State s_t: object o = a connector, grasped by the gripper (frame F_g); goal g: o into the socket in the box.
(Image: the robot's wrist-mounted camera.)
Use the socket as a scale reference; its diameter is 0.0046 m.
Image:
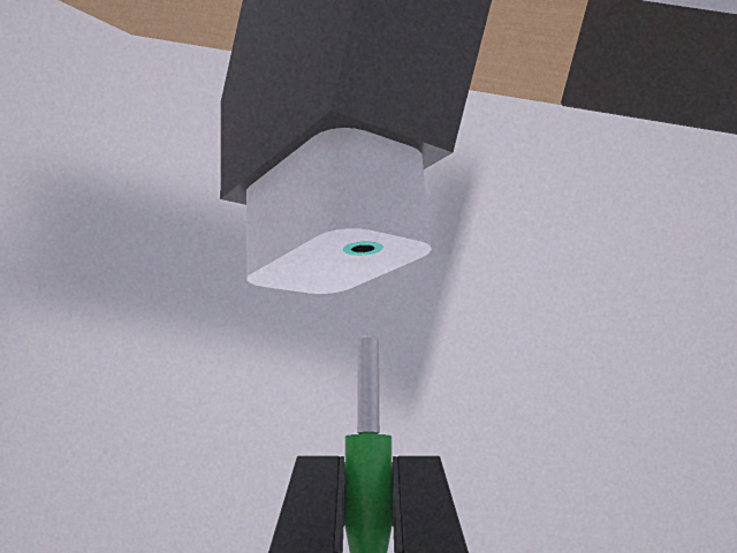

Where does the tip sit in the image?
(368, 336)

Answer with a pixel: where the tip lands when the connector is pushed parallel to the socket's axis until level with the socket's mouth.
(363, 254)

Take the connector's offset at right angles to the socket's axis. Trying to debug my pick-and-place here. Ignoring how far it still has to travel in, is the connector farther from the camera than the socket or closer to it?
Farther

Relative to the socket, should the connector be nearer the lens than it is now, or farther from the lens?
Nearer

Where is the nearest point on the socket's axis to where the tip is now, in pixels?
(368, 332)

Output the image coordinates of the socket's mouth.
(362, 248)

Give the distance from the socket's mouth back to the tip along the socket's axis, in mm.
16.2

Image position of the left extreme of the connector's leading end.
(360, 336)

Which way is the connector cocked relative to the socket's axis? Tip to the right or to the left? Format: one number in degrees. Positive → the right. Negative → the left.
4

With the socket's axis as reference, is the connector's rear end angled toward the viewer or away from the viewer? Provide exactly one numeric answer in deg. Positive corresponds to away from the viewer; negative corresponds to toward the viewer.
-1

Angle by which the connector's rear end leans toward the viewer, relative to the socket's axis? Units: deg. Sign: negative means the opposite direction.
1

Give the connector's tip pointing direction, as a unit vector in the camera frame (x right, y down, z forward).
[0.00, -0.95, 0.32]

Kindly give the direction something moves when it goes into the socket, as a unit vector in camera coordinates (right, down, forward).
[-0.06, -0.95, 0.29]

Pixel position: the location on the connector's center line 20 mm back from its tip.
(368, 447)
